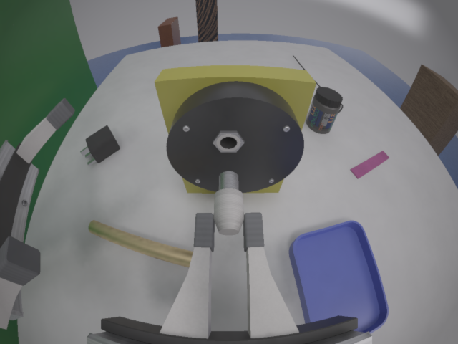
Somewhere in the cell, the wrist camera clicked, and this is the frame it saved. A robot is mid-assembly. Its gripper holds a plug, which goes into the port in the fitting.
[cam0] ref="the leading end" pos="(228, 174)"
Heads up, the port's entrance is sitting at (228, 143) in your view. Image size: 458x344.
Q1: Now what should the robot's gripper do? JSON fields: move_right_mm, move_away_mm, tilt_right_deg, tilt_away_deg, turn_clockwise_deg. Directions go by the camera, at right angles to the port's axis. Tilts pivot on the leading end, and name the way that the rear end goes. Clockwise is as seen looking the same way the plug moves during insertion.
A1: {"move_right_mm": 0.0, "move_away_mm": 0.0, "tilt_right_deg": 0, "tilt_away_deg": 0, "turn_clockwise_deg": 0}
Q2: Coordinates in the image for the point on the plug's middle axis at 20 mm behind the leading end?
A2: (228, 205)
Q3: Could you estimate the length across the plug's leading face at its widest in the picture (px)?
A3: 13 px
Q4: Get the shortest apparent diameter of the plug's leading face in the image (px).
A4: 8 px
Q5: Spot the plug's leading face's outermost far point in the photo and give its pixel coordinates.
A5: (228, 178)
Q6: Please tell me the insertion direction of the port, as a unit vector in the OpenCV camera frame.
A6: [0.00, -0.80, 0.60]
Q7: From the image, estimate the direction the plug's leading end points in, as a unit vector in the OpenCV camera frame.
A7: [0.00, -0.80, 0.60]
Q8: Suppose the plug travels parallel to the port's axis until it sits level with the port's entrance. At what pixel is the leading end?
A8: (228, 142)
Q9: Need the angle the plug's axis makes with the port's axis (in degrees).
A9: 0°
